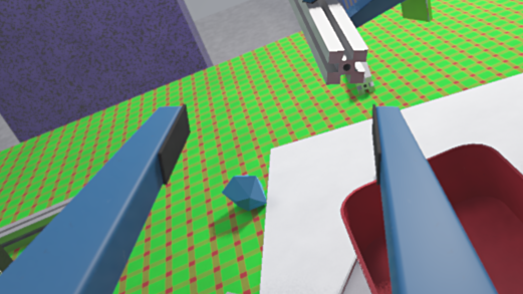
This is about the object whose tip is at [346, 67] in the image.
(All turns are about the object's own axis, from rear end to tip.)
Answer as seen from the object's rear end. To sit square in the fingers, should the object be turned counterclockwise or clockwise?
Clockwise
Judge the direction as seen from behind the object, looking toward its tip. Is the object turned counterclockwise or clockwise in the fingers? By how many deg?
Counterclockwise, 17.3 degrees
